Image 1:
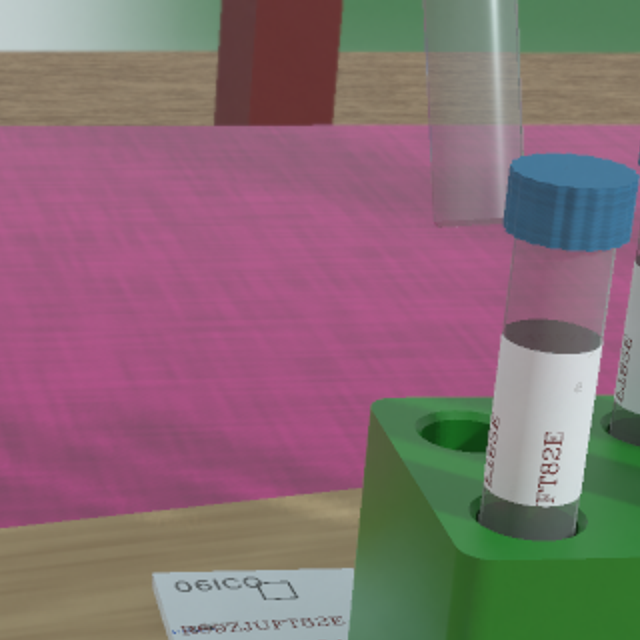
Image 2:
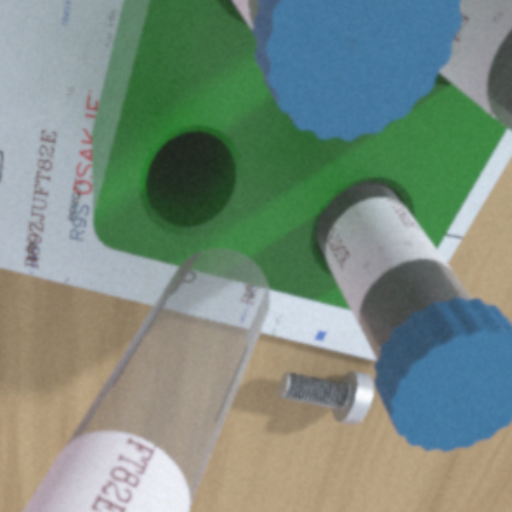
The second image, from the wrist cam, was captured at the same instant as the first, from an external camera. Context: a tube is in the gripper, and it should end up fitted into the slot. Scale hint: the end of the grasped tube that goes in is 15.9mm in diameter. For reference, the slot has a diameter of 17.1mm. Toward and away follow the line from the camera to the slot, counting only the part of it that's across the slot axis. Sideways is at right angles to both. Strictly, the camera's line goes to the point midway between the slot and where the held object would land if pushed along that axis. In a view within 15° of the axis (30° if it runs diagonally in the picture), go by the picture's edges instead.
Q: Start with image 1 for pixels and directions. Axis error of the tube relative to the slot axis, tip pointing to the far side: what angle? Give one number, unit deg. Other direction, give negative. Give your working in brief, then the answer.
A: If it were straight, the tube would be seen about 73° from end-on
It's seen about 90° from end-on
Its back end leans 90 - 73 = 17° to the far side, so its tip points to the near side
So: -17

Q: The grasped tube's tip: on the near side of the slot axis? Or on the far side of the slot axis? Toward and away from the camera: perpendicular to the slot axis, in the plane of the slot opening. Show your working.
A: Image 1: tip at [479, 225], slot at [468, 431]
Image 2: tip at [219, 297], slot at [191, 183]
Let g be the gap along the axis, d the offset away from image 1's camera, and s the offset to the right in image 1
s ≈ -2.3 mm
In image 1 it looks 35.6 mm out along the axis: 0.92 g + 0.38 d = 35.6
In image 2 it looks 16.8 mm out along the axis: 0.34 g - 0.76 d - 0.56 s = 16.8
Solving: g = 39.8 mm, d = -2.6 mm
So: near side
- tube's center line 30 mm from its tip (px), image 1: [472, 48]
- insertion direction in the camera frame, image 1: [-0.05, 0.91, 0.41]
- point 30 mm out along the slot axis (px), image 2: [209, 249]
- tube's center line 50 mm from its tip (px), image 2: [126, 479]
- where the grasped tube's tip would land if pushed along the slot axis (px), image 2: [195, 202]
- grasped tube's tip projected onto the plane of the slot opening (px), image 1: [455, 435]
